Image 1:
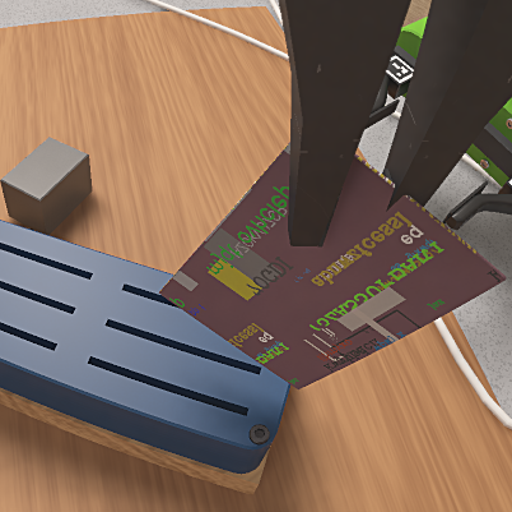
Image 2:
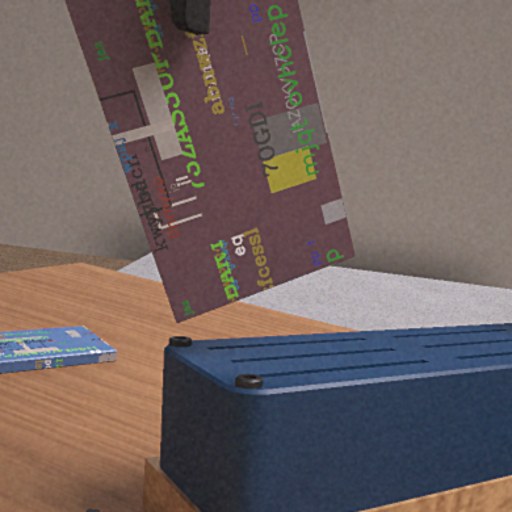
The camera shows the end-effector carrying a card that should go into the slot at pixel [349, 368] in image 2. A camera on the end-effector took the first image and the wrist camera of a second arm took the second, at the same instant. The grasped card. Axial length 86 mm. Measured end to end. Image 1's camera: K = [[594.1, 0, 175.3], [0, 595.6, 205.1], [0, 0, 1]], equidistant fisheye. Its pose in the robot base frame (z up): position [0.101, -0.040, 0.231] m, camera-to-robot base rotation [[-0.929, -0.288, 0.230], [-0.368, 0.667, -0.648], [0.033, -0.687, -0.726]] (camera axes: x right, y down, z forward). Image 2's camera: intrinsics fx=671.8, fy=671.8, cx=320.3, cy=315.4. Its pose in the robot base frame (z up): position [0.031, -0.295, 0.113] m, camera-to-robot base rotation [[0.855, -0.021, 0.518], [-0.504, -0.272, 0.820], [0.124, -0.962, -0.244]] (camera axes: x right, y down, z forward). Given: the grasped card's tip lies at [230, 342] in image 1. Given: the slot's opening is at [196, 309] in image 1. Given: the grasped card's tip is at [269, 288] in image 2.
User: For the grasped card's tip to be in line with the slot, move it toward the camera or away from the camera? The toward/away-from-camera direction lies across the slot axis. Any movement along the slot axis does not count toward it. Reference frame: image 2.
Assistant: Toward
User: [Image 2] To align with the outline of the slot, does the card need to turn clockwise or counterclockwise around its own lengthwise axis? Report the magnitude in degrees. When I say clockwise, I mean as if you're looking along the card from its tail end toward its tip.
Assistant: Counterclockwise, 9°
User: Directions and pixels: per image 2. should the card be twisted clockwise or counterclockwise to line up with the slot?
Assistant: counterclockwise
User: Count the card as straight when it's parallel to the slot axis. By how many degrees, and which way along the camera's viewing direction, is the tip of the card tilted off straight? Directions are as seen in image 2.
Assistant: 13° away from the camera
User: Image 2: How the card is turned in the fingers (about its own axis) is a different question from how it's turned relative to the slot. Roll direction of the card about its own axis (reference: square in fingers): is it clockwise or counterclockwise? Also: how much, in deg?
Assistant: Clockwise, 31°
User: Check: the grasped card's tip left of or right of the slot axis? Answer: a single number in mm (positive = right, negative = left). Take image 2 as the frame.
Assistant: -23.3
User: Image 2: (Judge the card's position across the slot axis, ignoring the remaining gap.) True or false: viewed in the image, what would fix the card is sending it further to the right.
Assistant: True
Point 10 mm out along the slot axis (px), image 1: [197, 295]
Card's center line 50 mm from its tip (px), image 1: [319, 277]
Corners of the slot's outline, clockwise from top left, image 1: [124, 283], [273, 328], [271, 336], [121, 290]
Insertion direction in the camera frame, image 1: [0.00, 0.62, 0.78]
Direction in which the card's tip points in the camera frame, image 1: [-0.36, 0.49, 0.79]
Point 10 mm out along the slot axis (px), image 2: [352, 332]
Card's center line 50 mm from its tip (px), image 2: [217, 103]
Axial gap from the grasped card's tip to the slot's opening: 19.4 mm
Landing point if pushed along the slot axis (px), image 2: [265, 356]
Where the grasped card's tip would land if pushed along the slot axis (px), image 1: [225, 366]
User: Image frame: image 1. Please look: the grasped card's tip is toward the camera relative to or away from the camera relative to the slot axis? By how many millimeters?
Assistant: Toward, 20.5 mm
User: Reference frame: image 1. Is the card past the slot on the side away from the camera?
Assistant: No
